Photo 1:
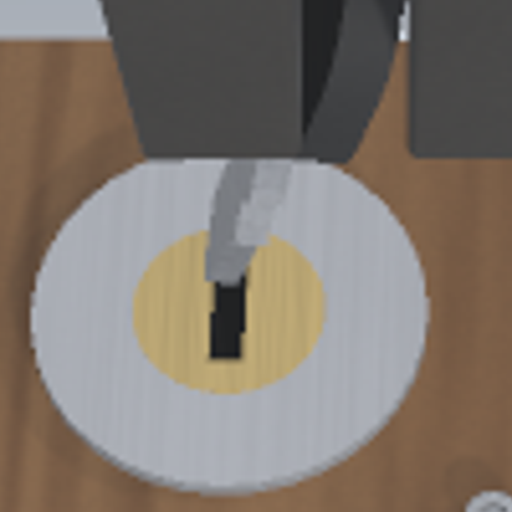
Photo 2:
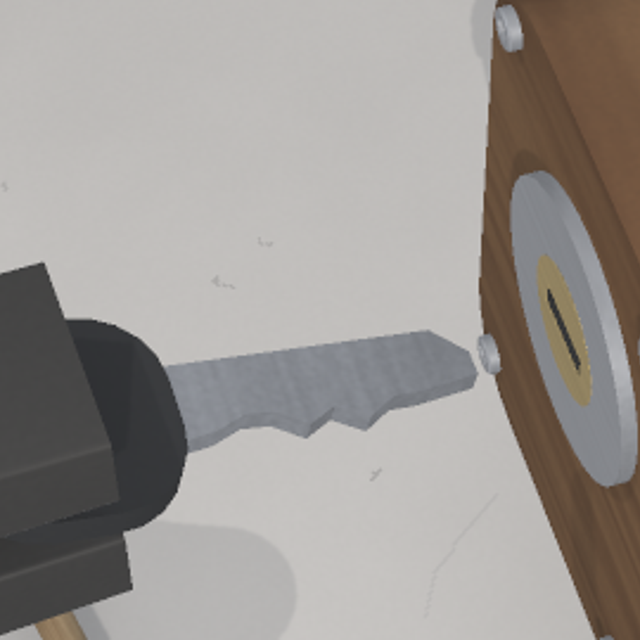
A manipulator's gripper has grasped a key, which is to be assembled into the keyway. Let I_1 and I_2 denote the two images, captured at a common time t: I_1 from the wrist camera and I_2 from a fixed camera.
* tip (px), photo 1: x=221, y=267
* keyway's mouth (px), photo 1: x=228, y=309
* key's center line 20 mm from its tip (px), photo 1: x=276, y=132
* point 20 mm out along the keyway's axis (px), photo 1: x=214, y=178
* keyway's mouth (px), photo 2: x=563, y=330
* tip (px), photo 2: x=470, y=370
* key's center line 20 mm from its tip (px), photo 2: x=265, y=399
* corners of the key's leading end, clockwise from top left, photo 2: x=469, y=351, x=478, y=373, x=472, y=388, x=463, y=366
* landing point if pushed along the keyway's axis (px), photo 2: x=569, y=343
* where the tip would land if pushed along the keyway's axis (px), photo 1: x=227, y=326
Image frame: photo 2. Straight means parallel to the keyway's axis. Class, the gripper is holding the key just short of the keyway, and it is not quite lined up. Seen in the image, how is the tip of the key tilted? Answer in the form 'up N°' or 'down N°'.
down 6°
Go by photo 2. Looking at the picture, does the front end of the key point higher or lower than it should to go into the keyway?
lower
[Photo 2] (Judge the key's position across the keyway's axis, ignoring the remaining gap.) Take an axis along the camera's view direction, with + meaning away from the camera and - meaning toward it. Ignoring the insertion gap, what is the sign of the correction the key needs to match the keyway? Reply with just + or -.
+
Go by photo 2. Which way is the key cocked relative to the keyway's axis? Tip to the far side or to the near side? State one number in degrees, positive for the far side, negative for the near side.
11
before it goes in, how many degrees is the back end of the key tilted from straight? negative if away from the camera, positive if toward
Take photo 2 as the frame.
+11°
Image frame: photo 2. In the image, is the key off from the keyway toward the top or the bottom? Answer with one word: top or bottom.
bottom
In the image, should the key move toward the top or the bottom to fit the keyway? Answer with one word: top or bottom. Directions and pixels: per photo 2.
top
